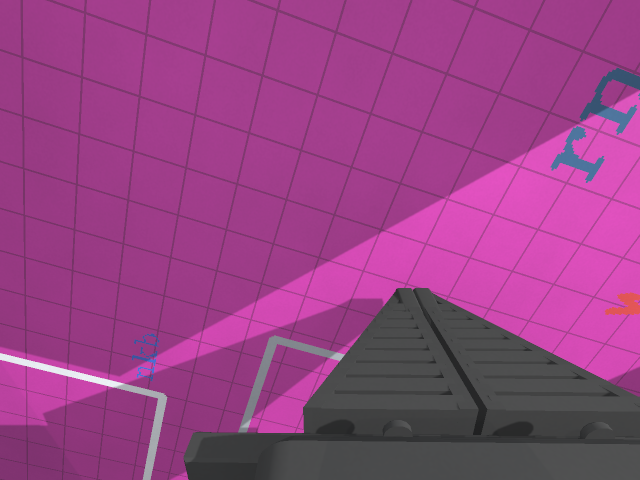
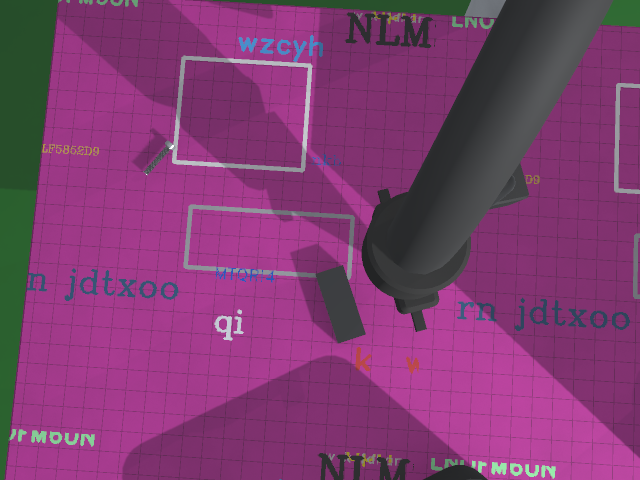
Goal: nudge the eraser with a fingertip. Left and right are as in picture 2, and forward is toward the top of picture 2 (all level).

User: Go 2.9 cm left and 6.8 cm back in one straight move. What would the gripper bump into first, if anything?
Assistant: The eraser
